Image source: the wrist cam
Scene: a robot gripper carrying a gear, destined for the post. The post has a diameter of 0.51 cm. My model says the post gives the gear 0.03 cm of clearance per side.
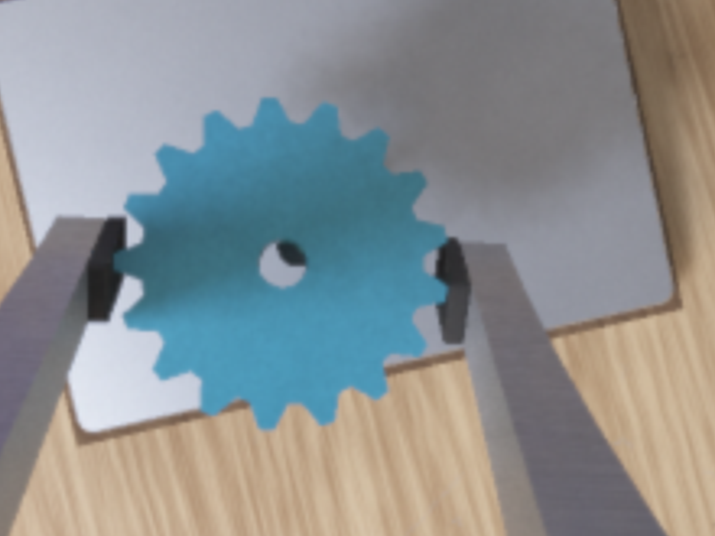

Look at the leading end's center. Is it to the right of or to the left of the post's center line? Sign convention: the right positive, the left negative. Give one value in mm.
-1.7
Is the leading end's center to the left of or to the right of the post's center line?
Left
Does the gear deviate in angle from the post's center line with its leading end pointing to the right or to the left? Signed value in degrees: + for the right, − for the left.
-2
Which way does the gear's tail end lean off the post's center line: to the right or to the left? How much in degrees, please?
Right, 2°
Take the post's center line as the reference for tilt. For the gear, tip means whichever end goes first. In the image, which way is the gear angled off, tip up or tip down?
Tip down
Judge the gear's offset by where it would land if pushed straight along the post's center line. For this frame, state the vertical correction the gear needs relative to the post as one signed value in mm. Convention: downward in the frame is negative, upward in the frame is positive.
+2.1 mm
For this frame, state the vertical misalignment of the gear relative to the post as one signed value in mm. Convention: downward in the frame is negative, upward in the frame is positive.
-2.1 mm
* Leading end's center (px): [282, 264]
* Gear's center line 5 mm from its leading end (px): [282, 263]
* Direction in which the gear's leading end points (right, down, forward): [-0.07, 0.04, 1.00]
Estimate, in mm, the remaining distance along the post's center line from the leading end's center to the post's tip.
Can't tell exactly when looking along the axis: roughly 0 to 8 mm. A look from the side would settle it.
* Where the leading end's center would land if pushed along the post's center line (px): [283, 263]
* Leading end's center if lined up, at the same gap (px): [296, 247]
